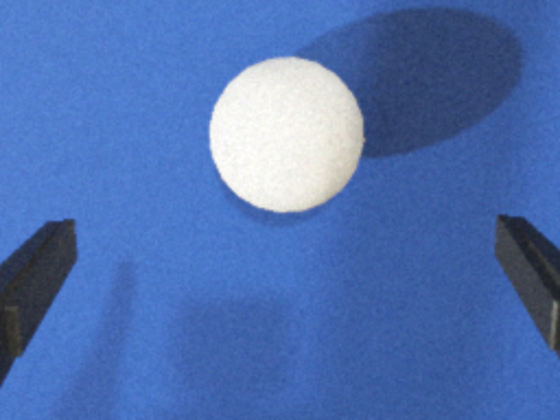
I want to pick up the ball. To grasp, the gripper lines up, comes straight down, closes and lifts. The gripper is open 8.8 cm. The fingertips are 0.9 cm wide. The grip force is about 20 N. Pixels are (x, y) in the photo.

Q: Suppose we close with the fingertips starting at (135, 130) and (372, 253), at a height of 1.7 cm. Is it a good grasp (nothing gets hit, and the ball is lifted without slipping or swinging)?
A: No
